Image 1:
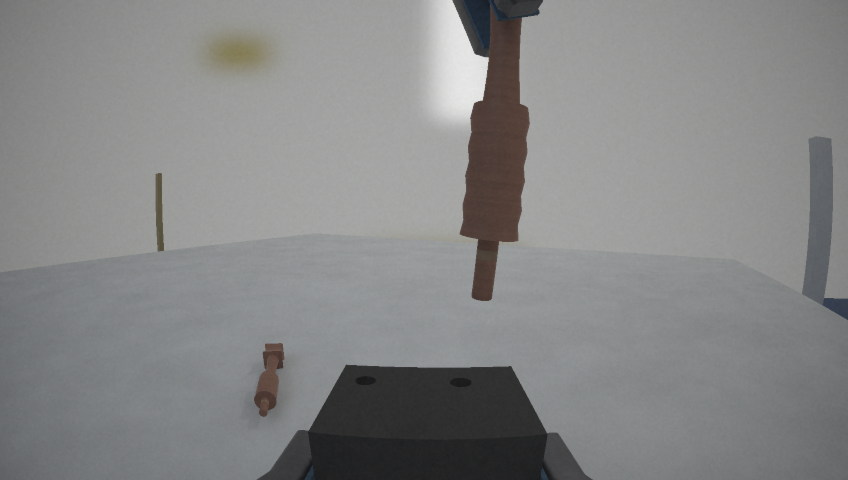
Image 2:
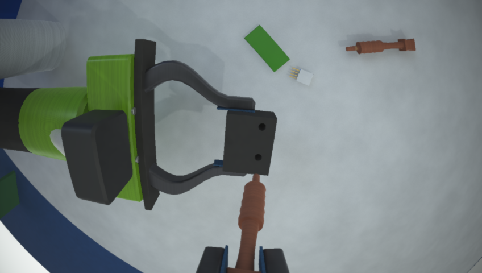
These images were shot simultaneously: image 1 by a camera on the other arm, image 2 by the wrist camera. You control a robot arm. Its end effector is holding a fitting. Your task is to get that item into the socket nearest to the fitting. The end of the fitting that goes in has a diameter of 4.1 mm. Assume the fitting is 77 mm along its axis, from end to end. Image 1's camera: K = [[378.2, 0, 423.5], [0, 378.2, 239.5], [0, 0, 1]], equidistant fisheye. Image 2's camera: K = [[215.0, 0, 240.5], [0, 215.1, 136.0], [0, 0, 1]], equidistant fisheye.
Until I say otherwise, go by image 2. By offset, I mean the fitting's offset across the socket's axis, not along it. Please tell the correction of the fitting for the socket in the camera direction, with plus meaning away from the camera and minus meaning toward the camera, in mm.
-3.1 mm
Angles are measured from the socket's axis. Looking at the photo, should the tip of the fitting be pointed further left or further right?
It should be pointed further left.
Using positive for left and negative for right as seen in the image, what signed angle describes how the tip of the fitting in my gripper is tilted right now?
-5.7°
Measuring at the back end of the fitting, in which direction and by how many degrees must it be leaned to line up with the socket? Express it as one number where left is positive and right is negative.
-5.7°
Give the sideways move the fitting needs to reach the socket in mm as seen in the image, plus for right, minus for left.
+2.0 mm
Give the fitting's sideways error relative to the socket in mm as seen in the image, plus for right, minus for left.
-2.0 mm
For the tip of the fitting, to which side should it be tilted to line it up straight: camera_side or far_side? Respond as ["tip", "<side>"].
["tip", "far_side"]
